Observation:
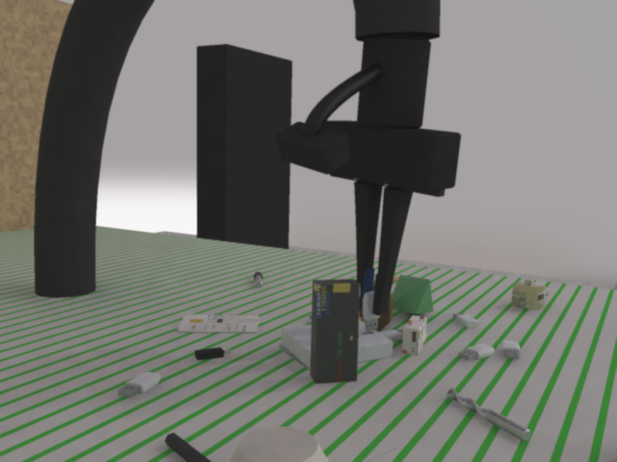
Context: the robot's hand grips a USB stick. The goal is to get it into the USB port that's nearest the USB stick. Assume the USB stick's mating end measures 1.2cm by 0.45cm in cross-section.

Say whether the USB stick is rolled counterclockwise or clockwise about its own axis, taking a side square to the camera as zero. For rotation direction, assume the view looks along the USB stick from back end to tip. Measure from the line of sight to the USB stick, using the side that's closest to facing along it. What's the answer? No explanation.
counterclockwise

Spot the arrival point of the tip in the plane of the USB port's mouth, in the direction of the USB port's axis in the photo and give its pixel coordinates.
(371, 330)

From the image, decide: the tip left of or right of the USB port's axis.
right

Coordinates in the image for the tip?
(371, 329)

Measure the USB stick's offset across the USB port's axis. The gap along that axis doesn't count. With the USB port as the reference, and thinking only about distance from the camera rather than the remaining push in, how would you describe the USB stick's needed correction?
Closer to the camera

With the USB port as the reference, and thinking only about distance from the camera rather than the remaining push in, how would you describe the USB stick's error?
Further from the camera than the target

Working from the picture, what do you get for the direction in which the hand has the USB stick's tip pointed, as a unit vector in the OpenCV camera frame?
[0.03, 0.97, 0.25]

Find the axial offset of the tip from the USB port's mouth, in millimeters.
1.5 mm

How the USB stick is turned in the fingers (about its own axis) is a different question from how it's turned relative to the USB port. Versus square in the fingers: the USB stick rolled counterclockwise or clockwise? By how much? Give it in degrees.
Hard to tell from this view: somewhere between 44 degrees clockwise and 6 degrees clockwise. A closer look or another angle would help.

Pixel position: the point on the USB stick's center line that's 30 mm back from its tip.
(371, 300)

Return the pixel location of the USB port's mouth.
(367, 333)

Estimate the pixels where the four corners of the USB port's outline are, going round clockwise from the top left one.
(360, 333), (371, 331), (374, 333), (363, 334)

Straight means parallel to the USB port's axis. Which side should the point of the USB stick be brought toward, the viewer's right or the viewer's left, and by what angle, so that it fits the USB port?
The viewer's left, 6°

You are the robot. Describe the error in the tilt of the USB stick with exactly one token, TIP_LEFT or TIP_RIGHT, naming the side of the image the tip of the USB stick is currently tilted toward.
TIP_RIGHT

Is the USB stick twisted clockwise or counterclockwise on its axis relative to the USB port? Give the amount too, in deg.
Unclear from this view: somewhere between 28 degrees clockwise and 10 degrees counterclockwise. I'd look again from closer, or from another side.
